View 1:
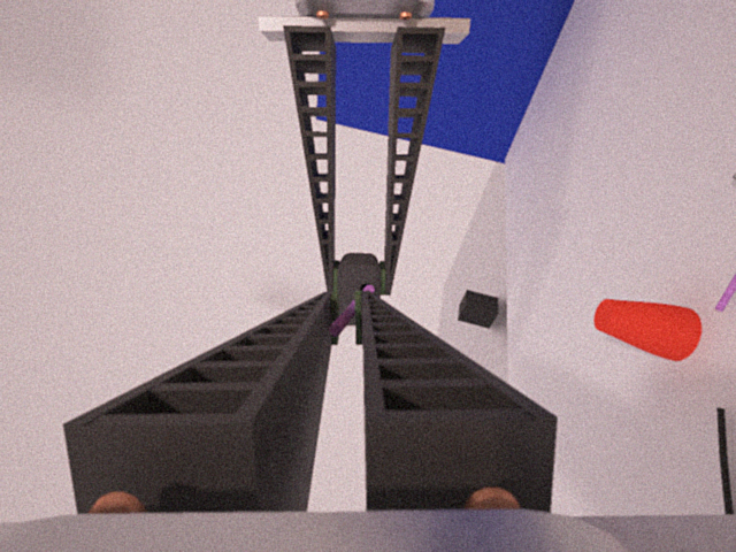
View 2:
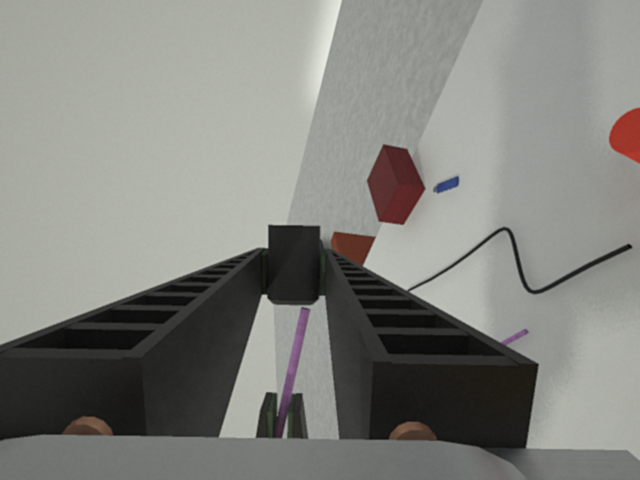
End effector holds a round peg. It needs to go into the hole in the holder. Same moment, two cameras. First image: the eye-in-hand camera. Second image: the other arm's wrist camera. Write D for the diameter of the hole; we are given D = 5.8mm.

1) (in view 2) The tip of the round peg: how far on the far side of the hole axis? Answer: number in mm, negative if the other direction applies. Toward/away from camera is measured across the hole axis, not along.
-0.8
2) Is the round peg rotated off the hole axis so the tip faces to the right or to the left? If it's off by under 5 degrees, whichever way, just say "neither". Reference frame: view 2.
right
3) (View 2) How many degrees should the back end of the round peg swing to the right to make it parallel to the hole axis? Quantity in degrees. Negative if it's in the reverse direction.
+11
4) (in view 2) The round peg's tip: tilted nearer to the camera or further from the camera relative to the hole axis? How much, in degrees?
nearer, 1 degree
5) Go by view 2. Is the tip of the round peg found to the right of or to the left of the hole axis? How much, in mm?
right, 2.0 mm
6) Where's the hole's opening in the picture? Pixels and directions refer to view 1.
[365, 289]
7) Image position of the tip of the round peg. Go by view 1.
[369, 289]
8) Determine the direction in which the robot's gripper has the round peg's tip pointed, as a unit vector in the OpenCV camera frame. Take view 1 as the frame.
[0.20, -0.18, 0.96]
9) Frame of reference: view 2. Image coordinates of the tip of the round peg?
[305, 308]
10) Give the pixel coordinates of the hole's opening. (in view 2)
[301, 299]
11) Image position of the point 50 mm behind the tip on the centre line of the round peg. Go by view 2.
[282, 415]
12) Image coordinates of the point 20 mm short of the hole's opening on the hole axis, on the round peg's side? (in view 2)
[300, 343]
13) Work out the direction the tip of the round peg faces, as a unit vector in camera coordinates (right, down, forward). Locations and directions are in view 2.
[0.21, -0.98, -0.06]
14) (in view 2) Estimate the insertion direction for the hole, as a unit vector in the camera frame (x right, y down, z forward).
[0.02, -1.00, -0.04]
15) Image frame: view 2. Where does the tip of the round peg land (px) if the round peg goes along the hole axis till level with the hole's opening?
[305, 299]
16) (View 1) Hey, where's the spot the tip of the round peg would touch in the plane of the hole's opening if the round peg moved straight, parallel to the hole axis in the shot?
[369, 287]
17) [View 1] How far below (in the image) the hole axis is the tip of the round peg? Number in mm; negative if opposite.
-0.8
